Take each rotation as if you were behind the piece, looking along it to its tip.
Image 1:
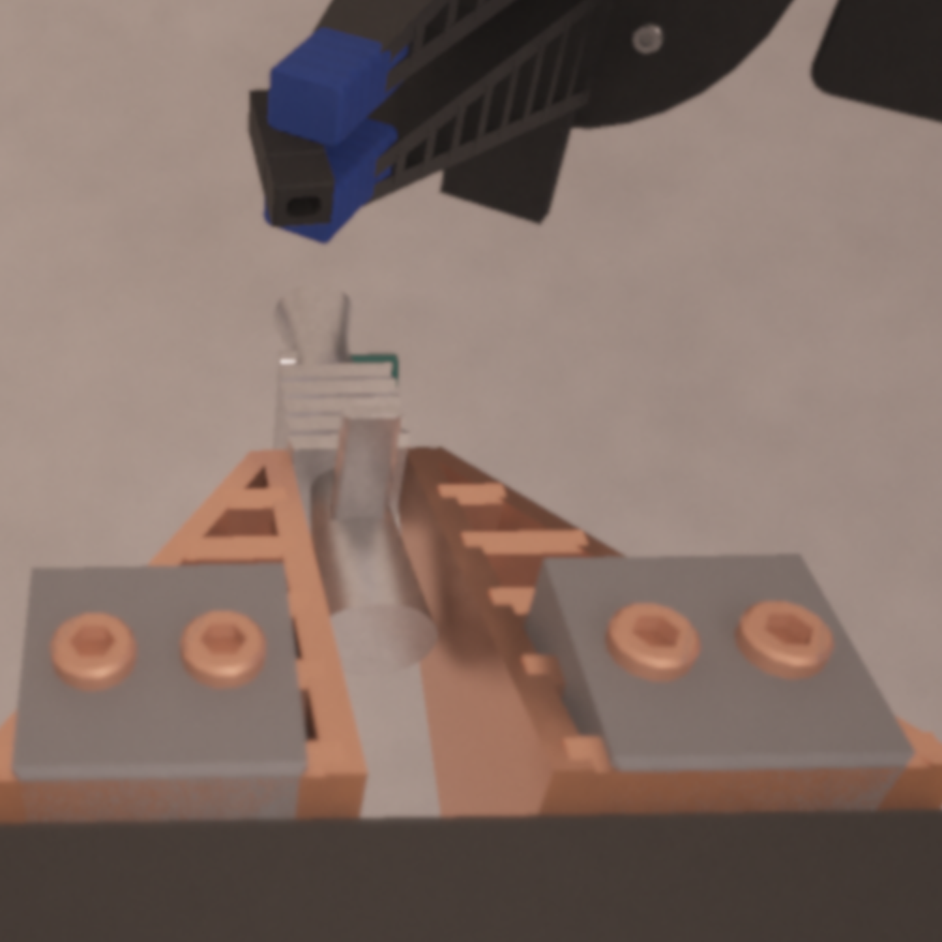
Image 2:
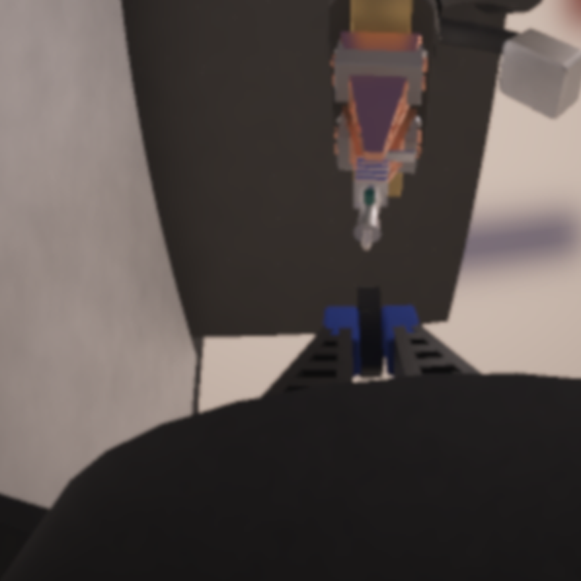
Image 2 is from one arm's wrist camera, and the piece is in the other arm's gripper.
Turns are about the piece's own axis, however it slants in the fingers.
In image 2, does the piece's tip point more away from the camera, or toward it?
toward
